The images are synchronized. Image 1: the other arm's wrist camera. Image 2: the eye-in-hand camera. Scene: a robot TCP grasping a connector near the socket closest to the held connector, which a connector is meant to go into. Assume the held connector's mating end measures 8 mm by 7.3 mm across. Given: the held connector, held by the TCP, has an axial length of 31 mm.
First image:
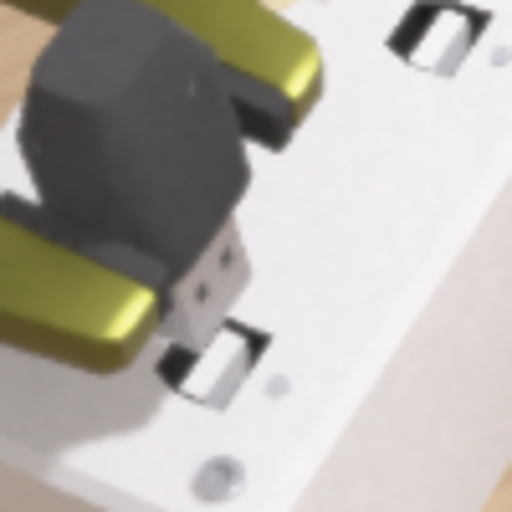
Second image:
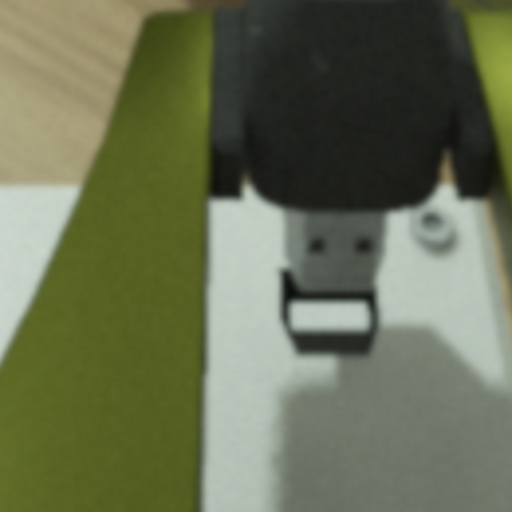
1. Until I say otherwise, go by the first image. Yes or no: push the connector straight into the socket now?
Yes. It's lined up and straight, so push it straight in.
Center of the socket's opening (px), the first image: (210, 358)
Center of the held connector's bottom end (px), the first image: (189, 300)
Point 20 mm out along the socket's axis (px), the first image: (159, 212)
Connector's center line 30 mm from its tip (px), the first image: (103, 59)
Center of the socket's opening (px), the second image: (329, 310)
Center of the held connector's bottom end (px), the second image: (333, 249)
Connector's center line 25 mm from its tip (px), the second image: (348, 23)
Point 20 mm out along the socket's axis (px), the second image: (339, 148)
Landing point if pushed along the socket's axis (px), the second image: (329, 312)
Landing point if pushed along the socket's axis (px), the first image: (209, 358)
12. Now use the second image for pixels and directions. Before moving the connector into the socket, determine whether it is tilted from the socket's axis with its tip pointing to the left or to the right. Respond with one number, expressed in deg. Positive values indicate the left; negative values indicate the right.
+0.3
